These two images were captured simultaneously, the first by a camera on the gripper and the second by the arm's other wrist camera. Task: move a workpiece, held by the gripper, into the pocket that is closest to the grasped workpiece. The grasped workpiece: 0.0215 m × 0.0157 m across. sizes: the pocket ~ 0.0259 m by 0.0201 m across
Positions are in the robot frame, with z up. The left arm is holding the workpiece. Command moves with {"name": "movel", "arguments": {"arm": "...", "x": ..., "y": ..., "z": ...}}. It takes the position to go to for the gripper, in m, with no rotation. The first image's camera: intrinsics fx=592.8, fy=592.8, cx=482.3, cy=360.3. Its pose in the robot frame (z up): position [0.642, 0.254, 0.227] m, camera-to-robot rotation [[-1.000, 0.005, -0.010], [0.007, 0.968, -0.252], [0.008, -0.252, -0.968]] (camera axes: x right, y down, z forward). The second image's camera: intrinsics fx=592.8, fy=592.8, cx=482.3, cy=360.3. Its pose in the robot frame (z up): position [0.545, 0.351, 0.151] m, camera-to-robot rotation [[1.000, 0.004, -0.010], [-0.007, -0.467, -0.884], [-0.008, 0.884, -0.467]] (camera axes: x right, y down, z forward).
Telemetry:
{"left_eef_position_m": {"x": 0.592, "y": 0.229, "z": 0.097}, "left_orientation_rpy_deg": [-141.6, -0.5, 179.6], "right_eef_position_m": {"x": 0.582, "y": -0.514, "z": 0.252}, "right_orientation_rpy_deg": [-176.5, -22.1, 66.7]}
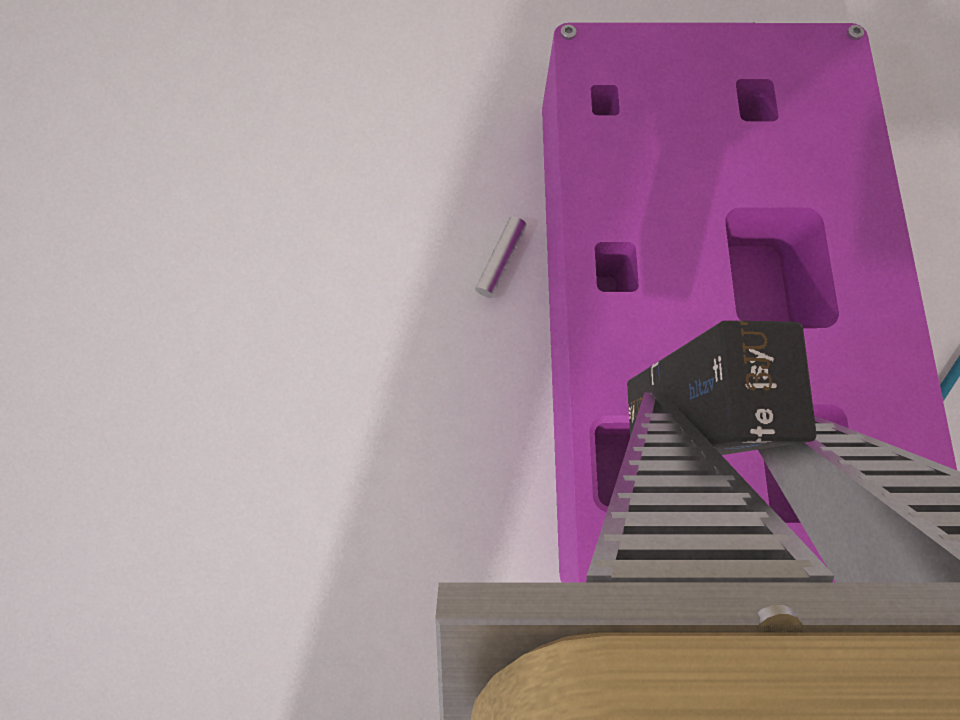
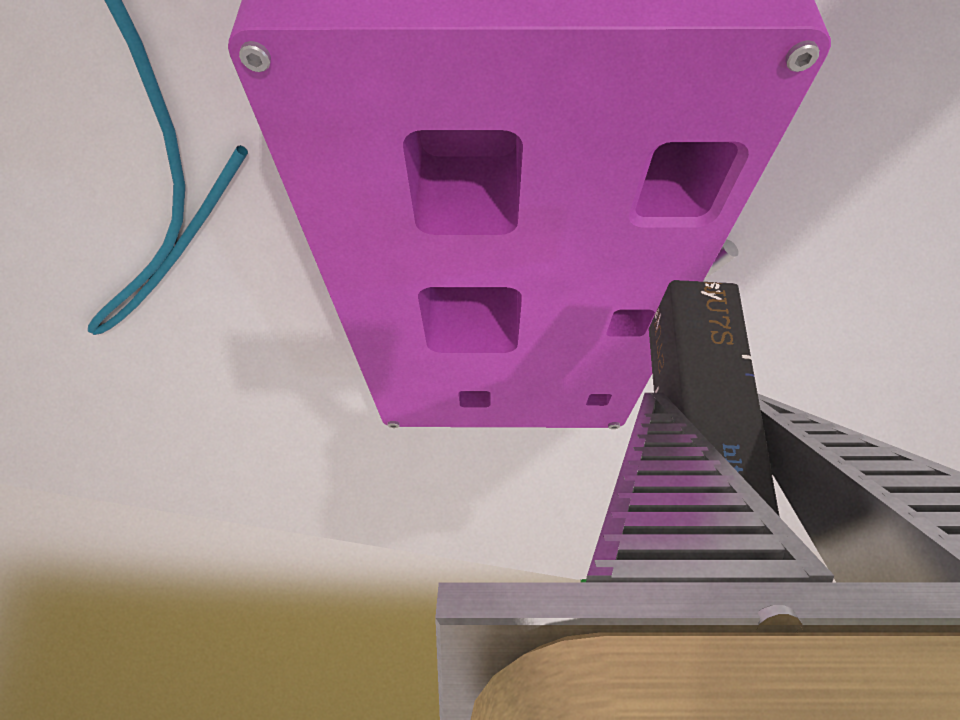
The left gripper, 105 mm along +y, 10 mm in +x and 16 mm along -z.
{"name": "movel", "arguments": {"arm": "left", "x": 0.602, "y": 0.334, "z": 0.081}}
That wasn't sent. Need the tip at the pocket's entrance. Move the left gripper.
{"name": "movel", "arguments": {"arm": "left", "x": 0.592, "y": 0.238, "z": 0.067}}
